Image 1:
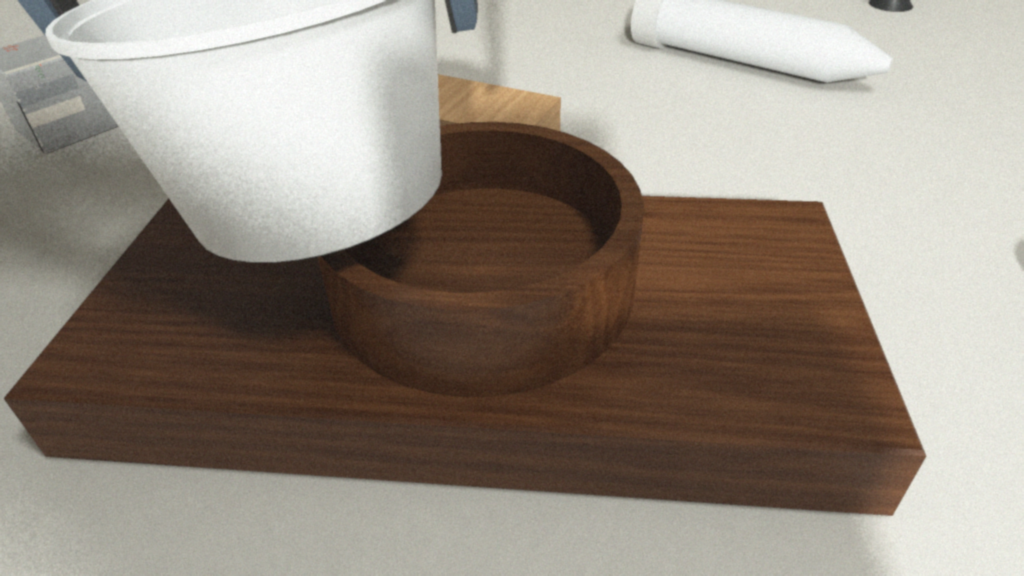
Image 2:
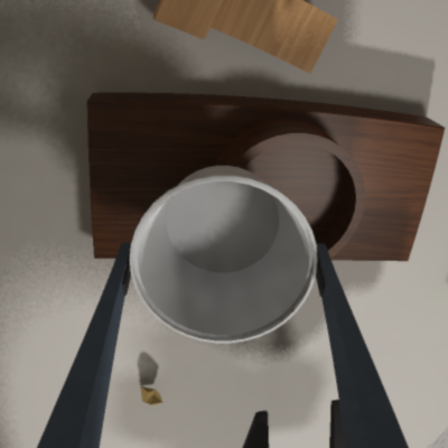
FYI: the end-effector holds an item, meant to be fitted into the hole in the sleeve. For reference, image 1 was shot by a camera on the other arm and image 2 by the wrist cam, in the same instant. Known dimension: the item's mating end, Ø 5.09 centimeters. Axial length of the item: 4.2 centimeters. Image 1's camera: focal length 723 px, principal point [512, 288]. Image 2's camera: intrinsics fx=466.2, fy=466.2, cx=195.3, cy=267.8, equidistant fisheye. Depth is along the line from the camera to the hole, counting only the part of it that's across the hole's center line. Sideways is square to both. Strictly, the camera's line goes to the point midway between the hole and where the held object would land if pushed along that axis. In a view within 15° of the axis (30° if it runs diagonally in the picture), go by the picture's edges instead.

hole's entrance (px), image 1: [477, 199]
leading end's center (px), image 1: [320, 194]
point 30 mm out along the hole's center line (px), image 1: [468, 64]
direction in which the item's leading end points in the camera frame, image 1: [0.14, 0.81, 0.57]
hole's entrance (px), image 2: [292, 208]
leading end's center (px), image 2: [222, 222]
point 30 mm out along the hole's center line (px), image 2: [312, 241]
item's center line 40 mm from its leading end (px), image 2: [223, 264]
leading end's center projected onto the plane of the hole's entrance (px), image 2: [221, 218]
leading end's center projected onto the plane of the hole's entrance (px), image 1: [324, 209]
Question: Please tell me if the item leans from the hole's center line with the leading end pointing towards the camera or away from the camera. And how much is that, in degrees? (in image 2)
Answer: away, 7 deg
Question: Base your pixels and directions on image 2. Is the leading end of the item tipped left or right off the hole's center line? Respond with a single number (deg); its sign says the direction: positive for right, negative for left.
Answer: 4
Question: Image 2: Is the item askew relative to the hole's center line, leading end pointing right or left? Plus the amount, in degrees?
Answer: right, 4 deg
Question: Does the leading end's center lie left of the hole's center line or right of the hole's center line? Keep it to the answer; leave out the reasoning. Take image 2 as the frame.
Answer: left
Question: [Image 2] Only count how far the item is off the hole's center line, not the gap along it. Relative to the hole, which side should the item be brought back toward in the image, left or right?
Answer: Right
